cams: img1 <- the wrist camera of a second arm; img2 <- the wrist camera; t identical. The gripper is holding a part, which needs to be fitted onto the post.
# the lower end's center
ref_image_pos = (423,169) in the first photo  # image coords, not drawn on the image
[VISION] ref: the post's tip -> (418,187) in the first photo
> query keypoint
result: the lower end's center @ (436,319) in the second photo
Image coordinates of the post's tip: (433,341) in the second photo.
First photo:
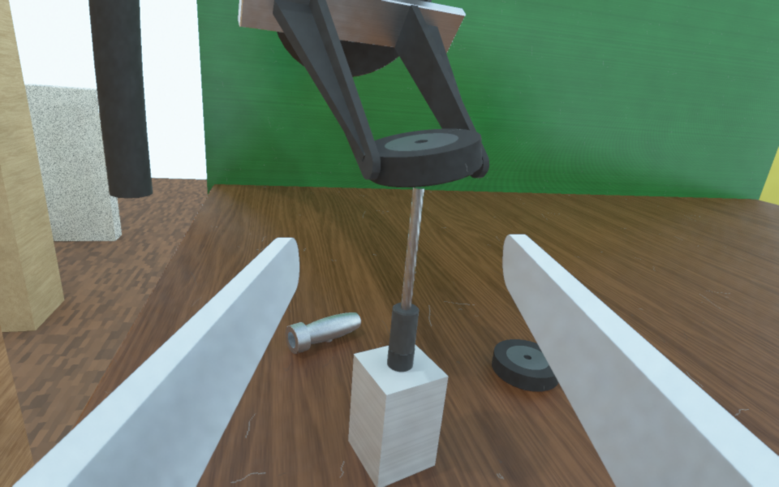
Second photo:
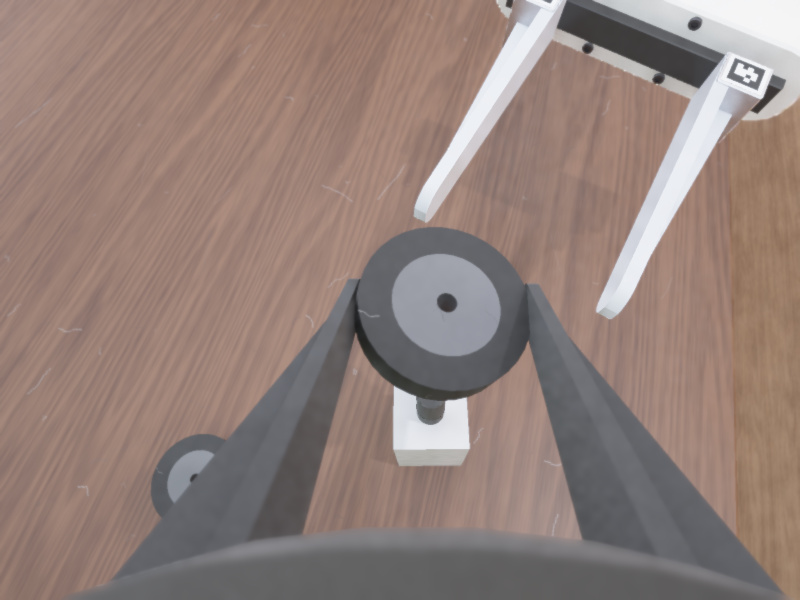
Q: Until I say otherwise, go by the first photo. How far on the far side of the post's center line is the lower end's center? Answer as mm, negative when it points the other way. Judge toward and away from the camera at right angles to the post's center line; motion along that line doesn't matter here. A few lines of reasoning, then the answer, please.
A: The first photo: lower end at (423,169), post at (418,187)
The second photo: lower end at (436,319), post at (433,341)
Let g be the gap along the axis, d the offset away from the first photo's camera, and s the offset to the right in the first photo
s ≈ 1.3 mm
In the first photo it looks 7.2 mm out along the axis: 0.98 g + 0.21 d = 7.2
In the second photo it looks 5.9 mm out along the axis: 0.36 g - 0.81 d + 0.47 s = 5.9
Solving: g = 8.0 mm, d = -3.0 mm
Final answer: -3.0

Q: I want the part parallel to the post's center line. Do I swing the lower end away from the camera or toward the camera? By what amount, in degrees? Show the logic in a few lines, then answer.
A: If it were straight, the part would be seen about 81° from end-on
It's seen about 75° from end-on
Its back end leans 81 - 75 = 6° toward the camera, so its lower end points away from the camera
Final answer: 6 degrees toward

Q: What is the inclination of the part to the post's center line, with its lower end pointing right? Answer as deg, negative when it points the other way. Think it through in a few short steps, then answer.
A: Lower end at (423,169)
10 mm back along its center line: (421,144)
If it were straight, that would be at (426,143)
The difference has a component of 5.1 px left
At about 2.62 px/mm, that's 5.1 / 2.62 = 1.9 mm
Its back end leans asin(1.9 / 10) = 11° that way, so its lower end points right
Final answer: +11
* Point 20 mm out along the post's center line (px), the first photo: (424,137)
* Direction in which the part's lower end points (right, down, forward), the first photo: [0.12, 0.90, 0.41]
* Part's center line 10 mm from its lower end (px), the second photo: (446,304)
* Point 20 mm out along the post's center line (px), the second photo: (435,311)
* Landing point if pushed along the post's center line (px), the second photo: (435,330)
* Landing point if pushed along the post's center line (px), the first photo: (421,189)

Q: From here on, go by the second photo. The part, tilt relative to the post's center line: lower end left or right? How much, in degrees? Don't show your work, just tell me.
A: 13 degrees left

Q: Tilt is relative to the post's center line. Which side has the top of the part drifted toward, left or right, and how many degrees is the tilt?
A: Right, 13°

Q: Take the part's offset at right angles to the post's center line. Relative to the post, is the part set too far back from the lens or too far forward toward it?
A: Too far back from the lens, 3.2 mm.
